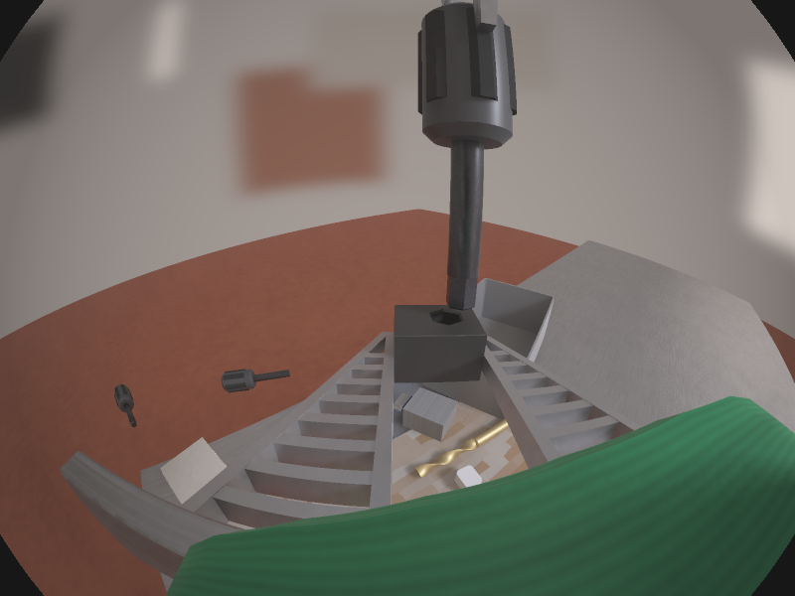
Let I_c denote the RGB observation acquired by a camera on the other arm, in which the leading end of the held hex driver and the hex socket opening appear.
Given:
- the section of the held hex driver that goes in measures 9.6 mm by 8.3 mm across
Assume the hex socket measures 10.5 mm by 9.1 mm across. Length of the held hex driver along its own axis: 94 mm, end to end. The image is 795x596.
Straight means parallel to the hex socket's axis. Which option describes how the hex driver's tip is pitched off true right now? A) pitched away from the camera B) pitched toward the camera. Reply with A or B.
B
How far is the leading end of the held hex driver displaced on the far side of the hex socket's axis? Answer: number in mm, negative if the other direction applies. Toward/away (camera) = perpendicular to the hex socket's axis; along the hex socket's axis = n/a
3.2
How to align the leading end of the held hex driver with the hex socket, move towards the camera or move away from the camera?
Towards
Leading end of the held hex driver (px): (460, 305)
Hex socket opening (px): (445, 316)
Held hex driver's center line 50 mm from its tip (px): (467, 141)
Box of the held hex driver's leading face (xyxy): [448, 301, 472, 310]
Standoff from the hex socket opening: 2.7 mm
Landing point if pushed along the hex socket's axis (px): (459, 313)
